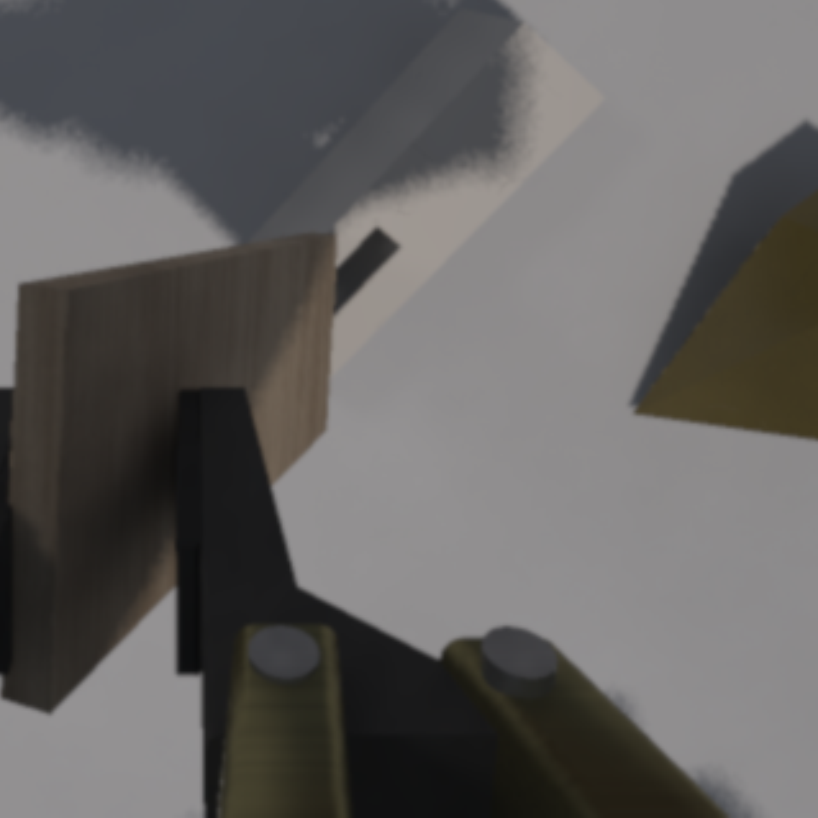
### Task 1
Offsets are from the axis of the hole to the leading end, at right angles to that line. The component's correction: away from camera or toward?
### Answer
Toward the camera.
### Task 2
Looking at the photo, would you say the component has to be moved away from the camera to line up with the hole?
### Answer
No
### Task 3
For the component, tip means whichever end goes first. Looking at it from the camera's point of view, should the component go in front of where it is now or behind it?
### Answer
front
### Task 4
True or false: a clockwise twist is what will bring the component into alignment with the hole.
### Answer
True
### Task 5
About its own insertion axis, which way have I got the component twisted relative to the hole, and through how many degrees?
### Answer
Counterclockwise, through 40 degrees.
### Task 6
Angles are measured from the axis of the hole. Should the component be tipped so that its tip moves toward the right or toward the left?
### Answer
Its tip should move toward the left.
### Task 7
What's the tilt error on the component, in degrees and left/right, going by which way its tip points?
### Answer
16° right
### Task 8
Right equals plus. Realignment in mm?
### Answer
1.9 mm
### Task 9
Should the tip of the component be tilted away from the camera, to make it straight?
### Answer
No
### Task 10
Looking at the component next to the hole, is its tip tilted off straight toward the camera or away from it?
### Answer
Its tip is tilted off away from the camera.
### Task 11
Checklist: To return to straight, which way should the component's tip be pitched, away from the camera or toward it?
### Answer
The tip should be pitched 21° toward the camera.
